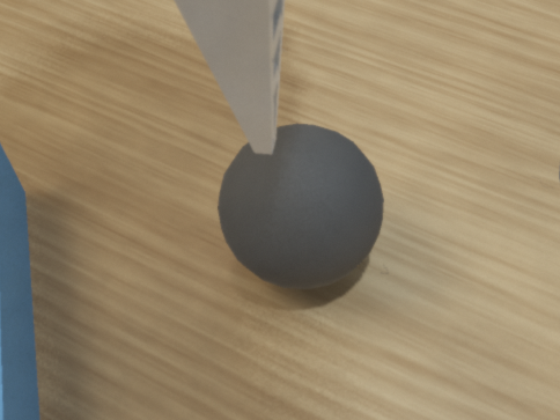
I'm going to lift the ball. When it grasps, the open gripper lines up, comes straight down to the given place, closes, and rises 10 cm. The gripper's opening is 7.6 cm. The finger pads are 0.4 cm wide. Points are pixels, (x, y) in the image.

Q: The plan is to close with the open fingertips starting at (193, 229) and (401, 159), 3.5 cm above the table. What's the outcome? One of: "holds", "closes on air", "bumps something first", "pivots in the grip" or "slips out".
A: holds
